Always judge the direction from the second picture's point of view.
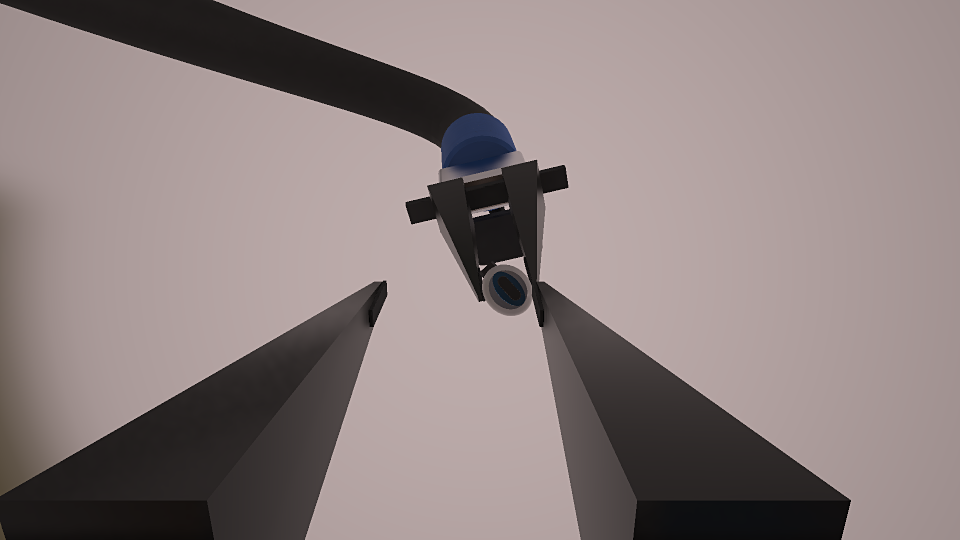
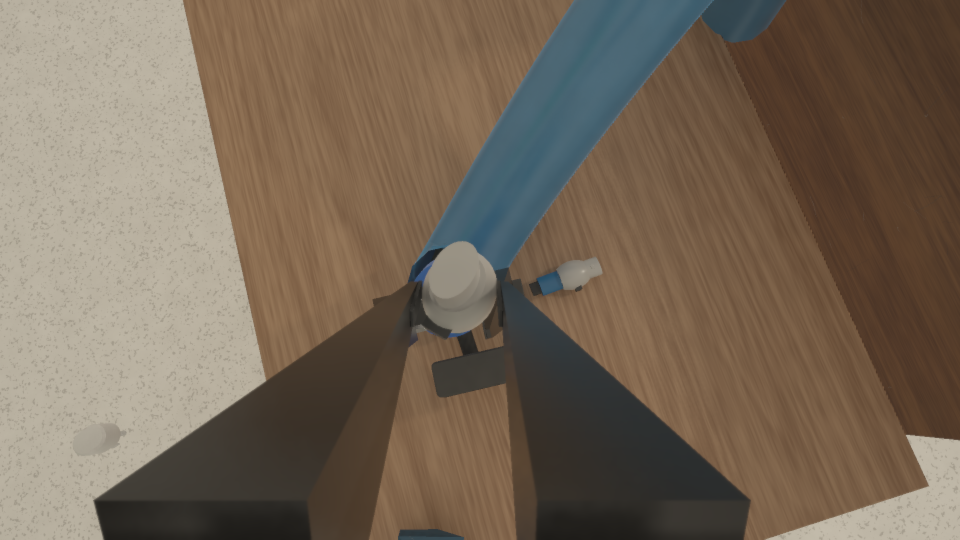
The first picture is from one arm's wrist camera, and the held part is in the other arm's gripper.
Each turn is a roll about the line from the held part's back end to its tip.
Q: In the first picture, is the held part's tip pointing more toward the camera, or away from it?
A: Toward

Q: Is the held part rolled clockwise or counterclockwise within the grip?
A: Clockwise
